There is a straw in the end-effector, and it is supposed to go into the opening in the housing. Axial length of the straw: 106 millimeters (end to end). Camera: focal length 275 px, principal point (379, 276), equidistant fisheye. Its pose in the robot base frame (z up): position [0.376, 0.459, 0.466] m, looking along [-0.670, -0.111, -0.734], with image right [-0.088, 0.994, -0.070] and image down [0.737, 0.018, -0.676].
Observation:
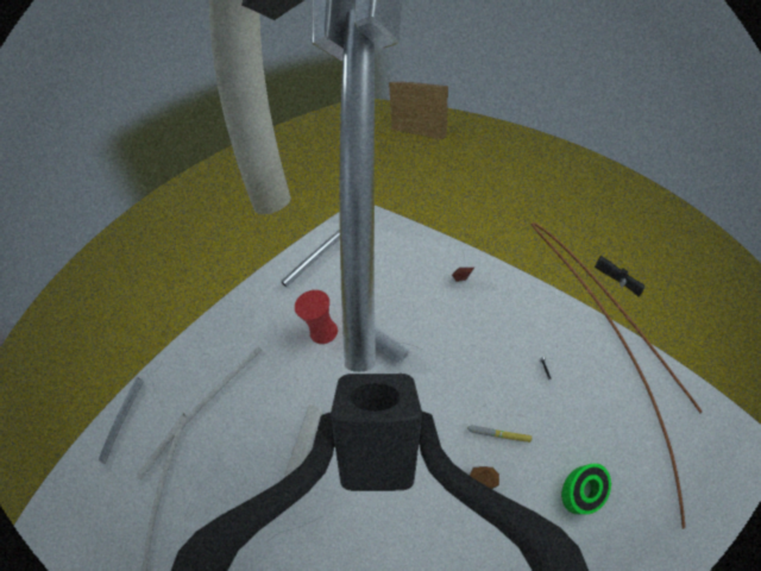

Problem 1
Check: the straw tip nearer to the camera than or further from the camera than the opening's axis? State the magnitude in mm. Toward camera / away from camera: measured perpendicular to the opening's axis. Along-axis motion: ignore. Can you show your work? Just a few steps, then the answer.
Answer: Tip at (359, 364), opening at (375, 396)
Gap along the axis ≈ 10.5 mm
Pushed straight in, it lands at (360, 393)
Its miss has a component of 2.7 px further from the camera
Scale that way ≈ 1.84 px/mm
Offset = 2.7 / 1.84 = 1.5 mm
Answer: 1.5 mm further

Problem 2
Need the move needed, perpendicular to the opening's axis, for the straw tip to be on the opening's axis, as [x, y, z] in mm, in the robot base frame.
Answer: [0.6, 4.4, 0.5]

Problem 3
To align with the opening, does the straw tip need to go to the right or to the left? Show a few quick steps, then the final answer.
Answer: Tip at (359, 364), opening at (375, 396)
Gap along the axis ≈ 10.5 mm
Pushed straight in, it lands at (360, 393)
Its miss has a component of 14.0 px to the left
Scale that way ≈ 3.32 px/mm
Offset = 14.0 / 3.32 = 4.2 mm
Answer: Right

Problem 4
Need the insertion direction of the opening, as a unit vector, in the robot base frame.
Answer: [0.60, 0.00, -0.80]

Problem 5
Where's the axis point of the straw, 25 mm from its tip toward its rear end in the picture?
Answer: (357, 279)

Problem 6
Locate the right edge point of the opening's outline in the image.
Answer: (399, 395)

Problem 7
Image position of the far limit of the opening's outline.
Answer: (374, 383)

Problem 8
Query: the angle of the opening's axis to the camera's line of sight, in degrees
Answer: 55

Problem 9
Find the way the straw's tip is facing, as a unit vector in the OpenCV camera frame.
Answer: [0.00, 0.98, 0.18]

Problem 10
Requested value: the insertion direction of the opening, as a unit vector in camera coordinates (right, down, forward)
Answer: [0.00, 0.98, 0.18]

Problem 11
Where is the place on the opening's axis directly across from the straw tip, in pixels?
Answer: (374, 366)

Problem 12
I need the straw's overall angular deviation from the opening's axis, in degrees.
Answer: 0
